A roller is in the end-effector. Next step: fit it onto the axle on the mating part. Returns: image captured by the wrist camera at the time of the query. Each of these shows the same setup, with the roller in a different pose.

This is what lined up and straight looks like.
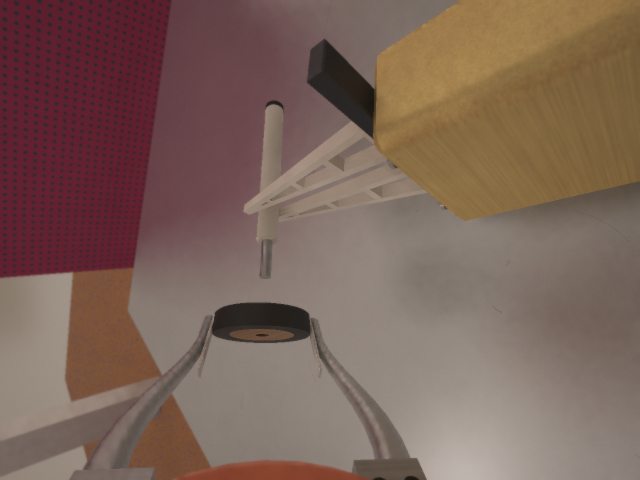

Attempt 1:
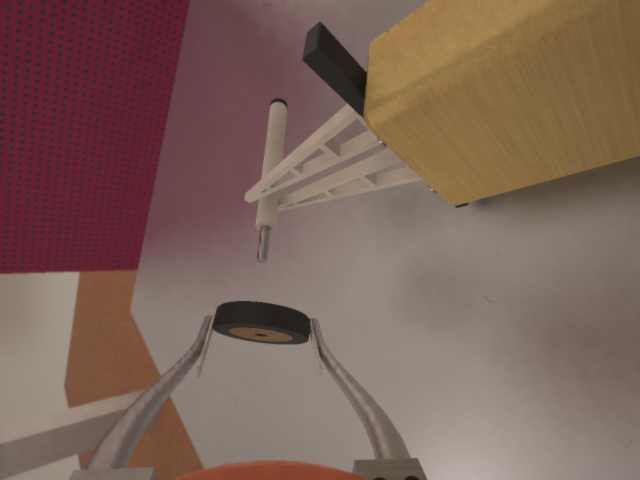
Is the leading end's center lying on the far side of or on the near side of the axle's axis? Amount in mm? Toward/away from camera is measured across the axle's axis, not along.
1.0 mm to the near side

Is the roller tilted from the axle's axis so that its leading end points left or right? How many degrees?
4 degrees right

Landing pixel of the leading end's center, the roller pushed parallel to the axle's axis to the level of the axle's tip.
[269, 260]

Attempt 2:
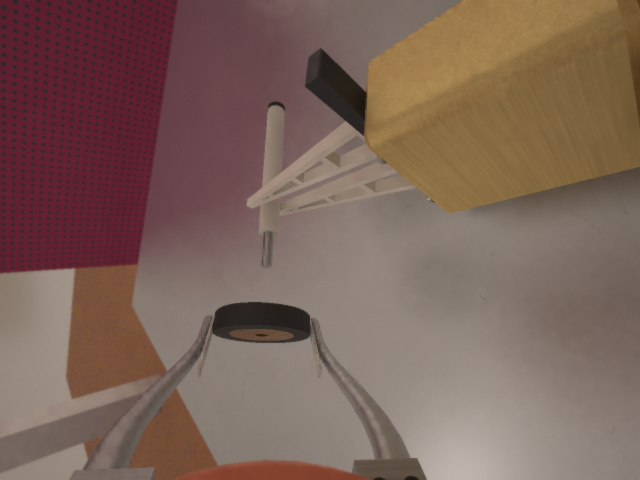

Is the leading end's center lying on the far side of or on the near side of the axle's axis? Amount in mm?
8.7 mm to the near side

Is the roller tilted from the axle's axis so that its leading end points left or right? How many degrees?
1 degree right

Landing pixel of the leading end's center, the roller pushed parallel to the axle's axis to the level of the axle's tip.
[266, 259]
